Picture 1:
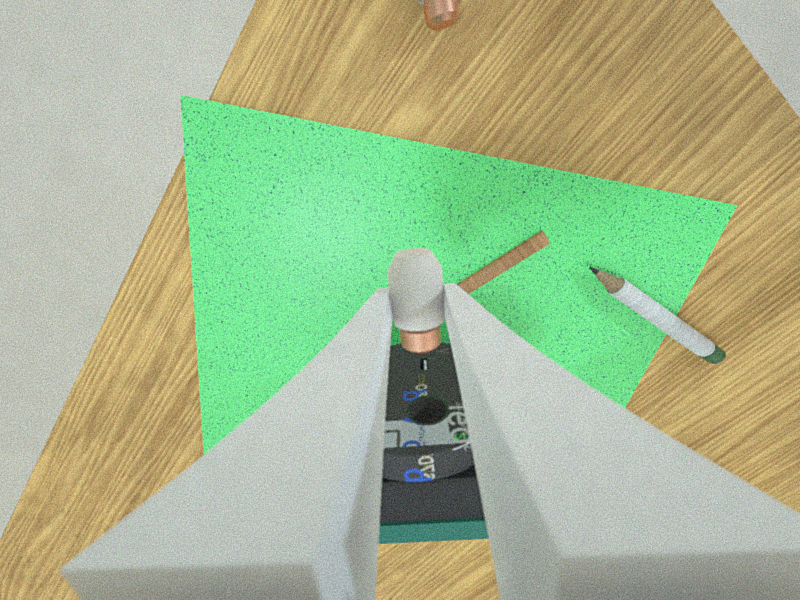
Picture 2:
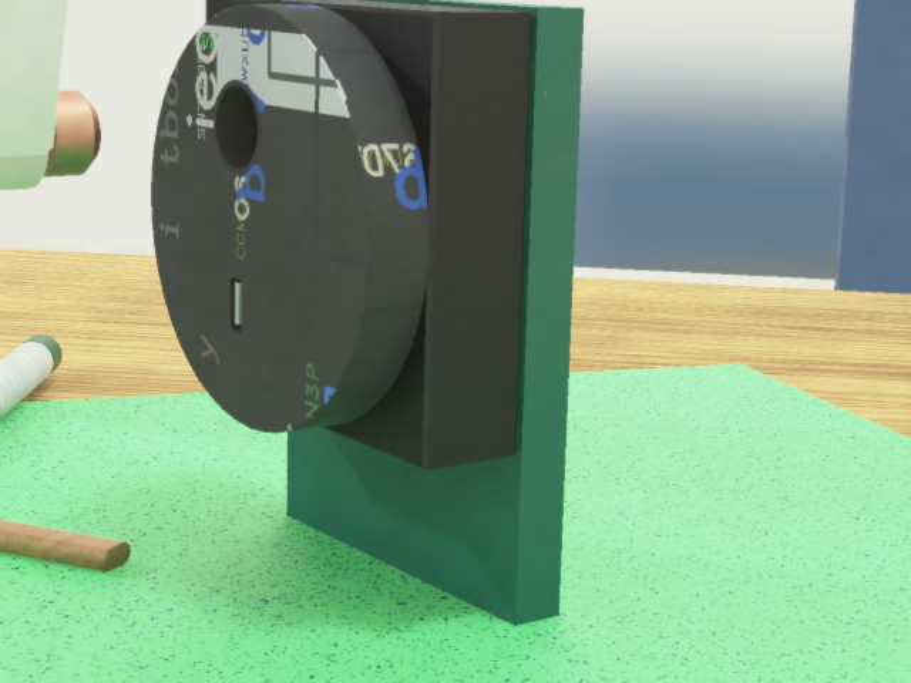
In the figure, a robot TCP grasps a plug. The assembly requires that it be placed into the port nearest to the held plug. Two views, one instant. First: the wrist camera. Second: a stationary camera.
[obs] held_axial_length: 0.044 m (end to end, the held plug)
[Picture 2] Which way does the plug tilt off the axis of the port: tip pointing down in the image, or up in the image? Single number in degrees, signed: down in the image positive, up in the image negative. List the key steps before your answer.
Tip at [88, 132]
10 mm back along its center line: [44, 133]
If it were straight, that would be at [44, 133]
The difference has a component of 0.0 px up in the image
At about 4.76 px/mm, that's 0.0 / 4.76 = 0.0 mm
Its back end leans asin(0.0 / 10) = 0° that way
=> 0
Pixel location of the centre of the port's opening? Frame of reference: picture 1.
[427, 409]
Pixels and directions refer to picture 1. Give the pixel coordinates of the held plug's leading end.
[421, 346]
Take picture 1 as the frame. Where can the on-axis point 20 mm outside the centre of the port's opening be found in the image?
[424, 376]
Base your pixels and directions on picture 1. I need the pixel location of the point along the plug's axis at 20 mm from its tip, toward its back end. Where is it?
[417, 306]
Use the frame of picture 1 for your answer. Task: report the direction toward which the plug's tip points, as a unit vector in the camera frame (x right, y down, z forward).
[0.10, 0.92, 0.38]
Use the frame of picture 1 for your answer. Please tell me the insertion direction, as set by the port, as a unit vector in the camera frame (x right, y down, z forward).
[0.11, 0.92, 0.38]
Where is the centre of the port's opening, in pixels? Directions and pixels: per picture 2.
[236, 127]
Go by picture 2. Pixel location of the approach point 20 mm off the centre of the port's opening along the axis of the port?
[157, 130]
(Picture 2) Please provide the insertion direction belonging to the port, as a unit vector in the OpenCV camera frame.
[0.80, -0.10, 0.59]
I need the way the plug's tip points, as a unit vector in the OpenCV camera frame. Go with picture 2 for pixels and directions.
[0.81, -0.10, 0.58]
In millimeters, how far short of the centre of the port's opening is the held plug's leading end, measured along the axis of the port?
36.6 mm
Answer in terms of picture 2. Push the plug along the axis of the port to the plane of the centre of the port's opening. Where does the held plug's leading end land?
[236, 126]
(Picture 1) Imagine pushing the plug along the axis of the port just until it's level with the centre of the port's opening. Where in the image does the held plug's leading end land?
[427, 409]
